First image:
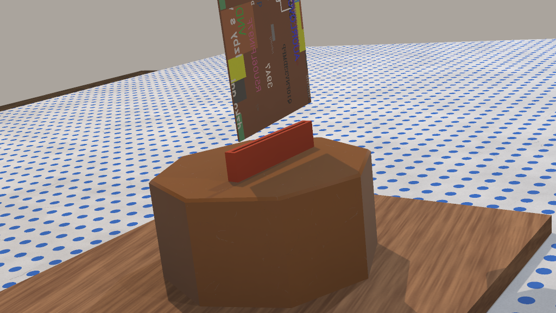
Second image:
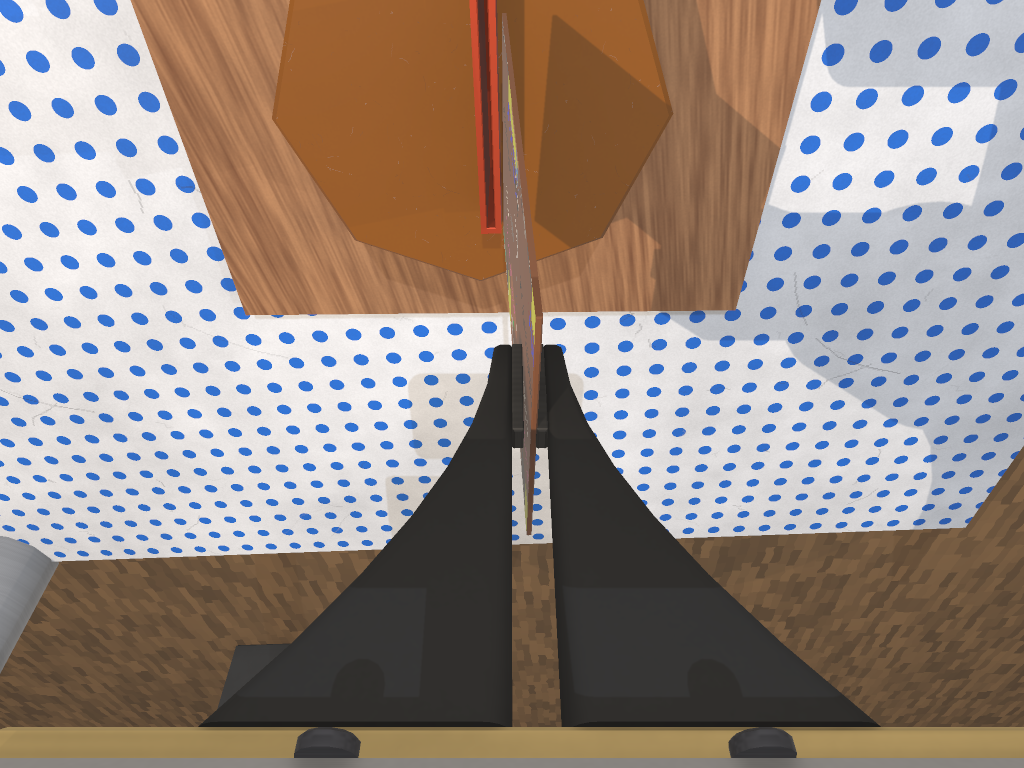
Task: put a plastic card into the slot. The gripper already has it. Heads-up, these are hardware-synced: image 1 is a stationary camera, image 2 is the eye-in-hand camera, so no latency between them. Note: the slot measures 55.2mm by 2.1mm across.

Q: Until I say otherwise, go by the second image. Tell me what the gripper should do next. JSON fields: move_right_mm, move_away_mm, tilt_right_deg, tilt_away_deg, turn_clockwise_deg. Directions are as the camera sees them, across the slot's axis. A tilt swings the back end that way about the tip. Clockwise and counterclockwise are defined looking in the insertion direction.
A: {"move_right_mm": -4.2, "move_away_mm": 0.3, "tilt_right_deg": -3, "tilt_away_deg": -6, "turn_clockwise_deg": -1}
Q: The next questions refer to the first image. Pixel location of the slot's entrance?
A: (271, 135)
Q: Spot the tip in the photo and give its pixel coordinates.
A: (277, 120)
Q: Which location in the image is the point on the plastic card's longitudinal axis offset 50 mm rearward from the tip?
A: (262, 8)
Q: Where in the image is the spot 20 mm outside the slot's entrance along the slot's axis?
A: (266, 91)
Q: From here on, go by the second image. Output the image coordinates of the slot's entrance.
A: (487, 125)
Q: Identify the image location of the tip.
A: (504, 138)
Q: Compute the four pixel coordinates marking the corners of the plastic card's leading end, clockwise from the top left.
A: (501, 20), (506, 20), (507, 229), (503, 229)
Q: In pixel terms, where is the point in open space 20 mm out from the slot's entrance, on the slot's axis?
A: (484, 165)
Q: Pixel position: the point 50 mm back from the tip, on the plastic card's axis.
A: (518, 285)
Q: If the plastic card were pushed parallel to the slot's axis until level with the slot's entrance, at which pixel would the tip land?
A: (505, 125)
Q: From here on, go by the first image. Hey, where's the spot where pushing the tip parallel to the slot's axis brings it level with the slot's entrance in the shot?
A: (278, 136)
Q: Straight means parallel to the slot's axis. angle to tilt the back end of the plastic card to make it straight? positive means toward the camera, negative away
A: -6°
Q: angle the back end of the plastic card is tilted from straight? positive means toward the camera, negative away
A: +6°
